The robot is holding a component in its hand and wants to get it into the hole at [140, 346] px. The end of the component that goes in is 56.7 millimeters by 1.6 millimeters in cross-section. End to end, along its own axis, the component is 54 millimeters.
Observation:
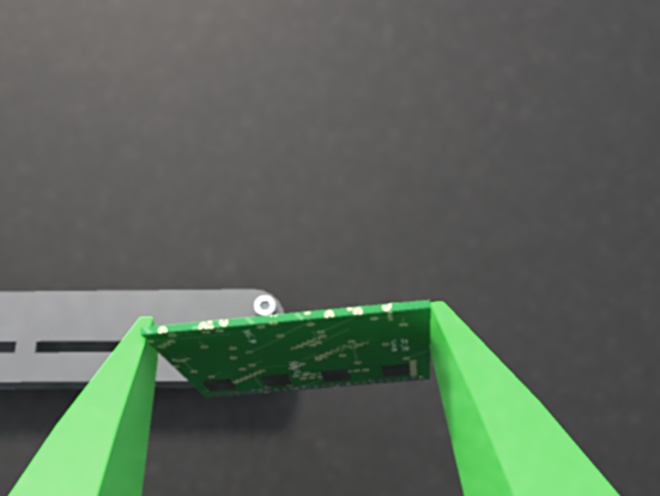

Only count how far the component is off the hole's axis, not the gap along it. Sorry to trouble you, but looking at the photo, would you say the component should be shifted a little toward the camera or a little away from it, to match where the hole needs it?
away
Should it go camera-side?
No.
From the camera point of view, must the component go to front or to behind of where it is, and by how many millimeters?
To behind, 30 mm
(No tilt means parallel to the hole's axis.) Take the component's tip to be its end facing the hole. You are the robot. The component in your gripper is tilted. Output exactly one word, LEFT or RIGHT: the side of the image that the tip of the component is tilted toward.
RIGHT
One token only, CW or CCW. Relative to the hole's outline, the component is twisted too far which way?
CCW
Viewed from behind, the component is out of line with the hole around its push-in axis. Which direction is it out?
Counterclockwise
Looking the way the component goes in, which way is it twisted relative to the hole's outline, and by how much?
Counterclockwise, 3°
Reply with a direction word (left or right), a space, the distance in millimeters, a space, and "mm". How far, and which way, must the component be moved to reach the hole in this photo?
left 40 mm
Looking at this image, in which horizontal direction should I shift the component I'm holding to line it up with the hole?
To the left.
